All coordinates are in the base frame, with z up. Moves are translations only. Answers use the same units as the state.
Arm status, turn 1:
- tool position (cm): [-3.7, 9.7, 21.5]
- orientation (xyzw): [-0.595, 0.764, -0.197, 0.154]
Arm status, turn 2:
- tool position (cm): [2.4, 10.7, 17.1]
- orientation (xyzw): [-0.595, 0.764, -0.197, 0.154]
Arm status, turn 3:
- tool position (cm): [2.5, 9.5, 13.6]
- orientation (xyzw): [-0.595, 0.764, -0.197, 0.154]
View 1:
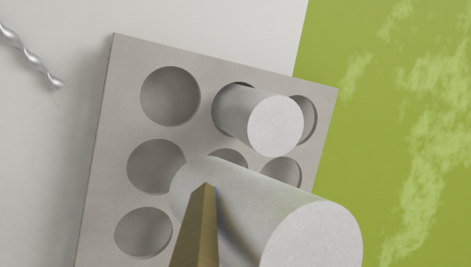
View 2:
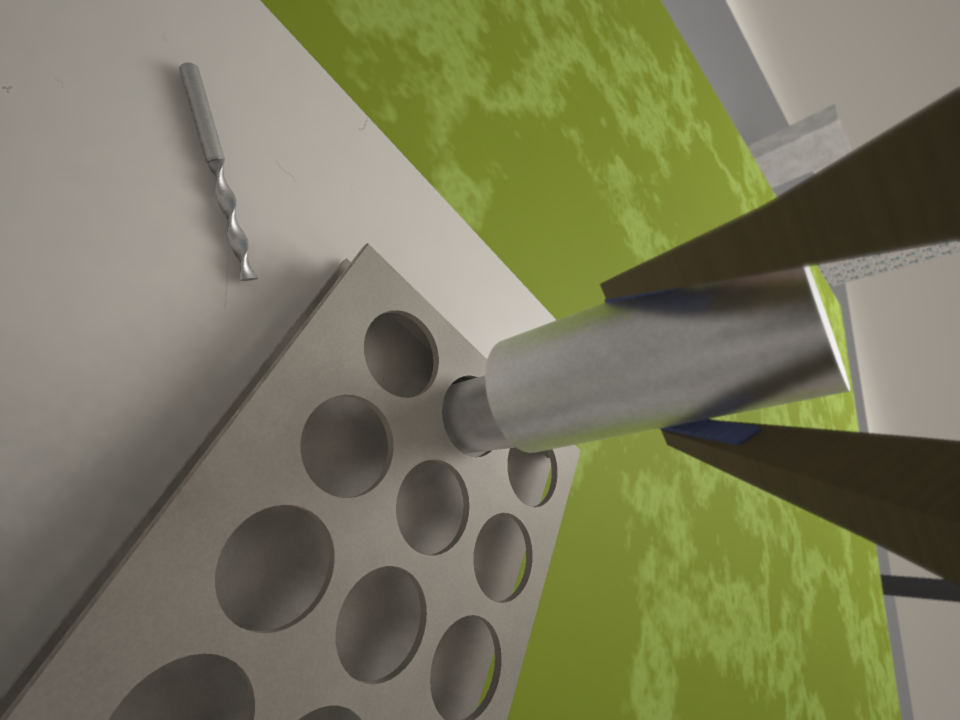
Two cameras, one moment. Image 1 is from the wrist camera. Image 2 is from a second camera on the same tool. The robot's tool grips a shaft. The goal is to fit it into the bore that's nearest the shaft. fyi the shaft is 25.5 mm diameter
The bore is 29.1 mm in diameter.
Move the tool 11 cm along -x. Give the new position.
[-8.5, 9.5, 13.6]
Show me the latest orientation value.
[-0.595, 0.764, -0.197, 0.154]
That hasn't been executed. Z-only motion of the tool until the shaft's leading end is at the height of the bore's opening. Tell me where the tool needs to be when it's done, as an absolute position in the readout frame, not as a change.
[2.5, 9.5, 7.9]
